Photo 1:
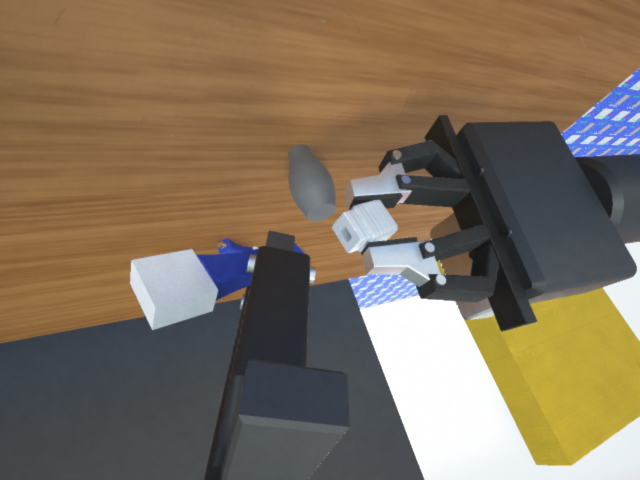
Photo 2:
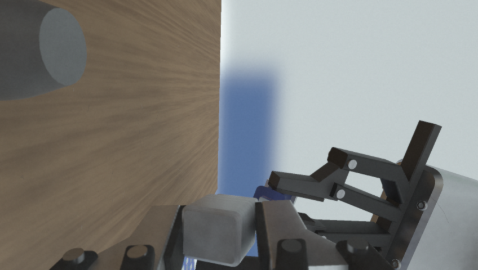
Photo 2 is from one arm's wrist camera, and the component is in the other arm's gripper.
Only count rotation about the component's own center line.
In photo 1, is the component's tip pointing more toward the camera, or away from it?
away
